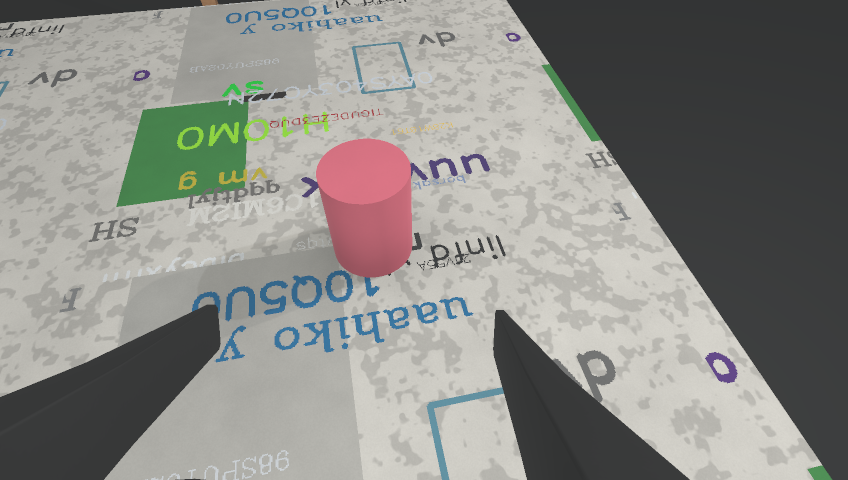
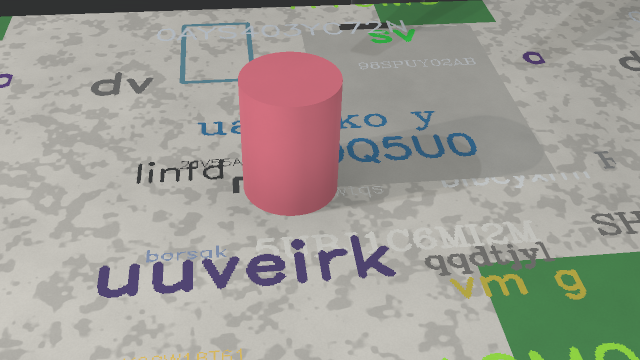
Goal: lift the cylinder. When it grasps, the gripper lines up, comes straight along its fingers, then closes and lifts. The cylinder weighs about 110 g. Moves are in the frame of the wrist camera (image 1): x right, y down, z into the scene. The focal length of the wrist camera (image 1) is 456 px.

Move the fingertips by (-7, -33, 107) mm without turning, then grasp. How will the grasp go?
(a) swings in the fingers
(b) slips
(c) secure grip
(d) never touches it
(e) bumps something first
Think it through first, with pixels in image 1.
Open fingertips: (288, 236) and (454, 239)
Their height above the table: 14 mm
Way in: clear.
The fingers overlap it by 31 mm from their tips.
Width at the pads: 47 mm
Once gripped, the pads press on it head-on.
Weight: about 110 g
Center of mass: (369, 210)
The pads can hold that.
Answer: c
